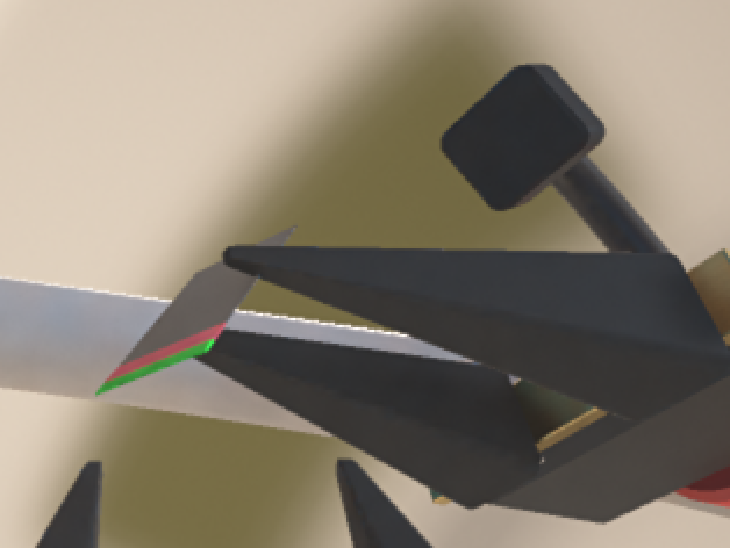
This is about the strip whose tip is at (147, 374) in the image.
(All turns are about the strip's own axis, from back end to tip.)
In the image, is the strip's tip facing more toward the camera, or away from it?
Toward
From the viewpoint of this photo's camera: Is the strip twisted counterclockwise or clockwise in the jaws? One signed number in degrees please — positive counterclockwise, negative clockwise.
-18
